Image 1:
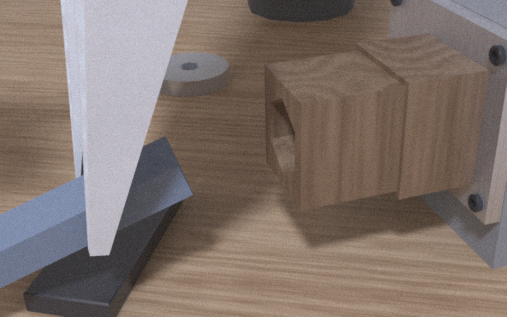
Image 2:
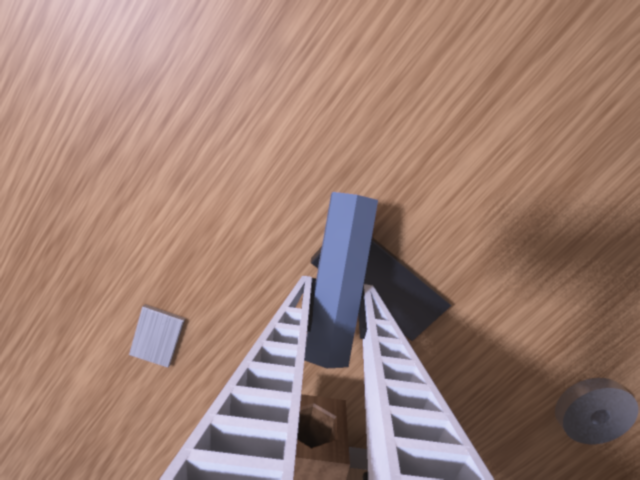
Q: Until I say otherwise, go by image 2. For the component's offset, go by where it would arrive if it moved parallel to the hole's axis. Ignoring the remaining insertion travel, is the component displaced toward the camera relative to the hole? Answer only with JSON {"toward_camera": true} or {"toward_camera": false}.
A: {"toward_camera": false}
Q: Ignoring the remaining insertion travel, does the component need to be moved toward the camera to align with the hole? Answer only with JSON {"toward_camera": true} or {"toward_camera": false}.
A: {"toward_camera": true}
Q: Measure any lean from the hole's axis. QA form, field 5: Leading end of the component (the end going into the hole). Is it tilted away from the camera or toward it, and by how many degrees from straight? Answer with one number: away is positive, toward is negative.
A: -18.8°
